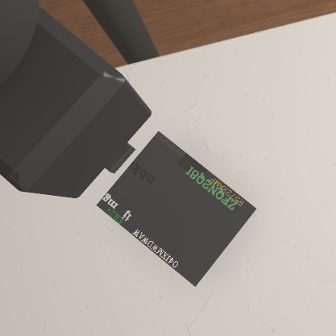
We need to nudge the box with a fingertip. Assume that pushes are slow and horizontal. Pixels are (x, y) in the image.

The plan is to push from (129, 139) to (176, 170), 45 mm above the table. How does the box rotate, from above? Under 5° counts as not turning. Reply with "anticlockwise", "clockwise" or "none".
clockwise
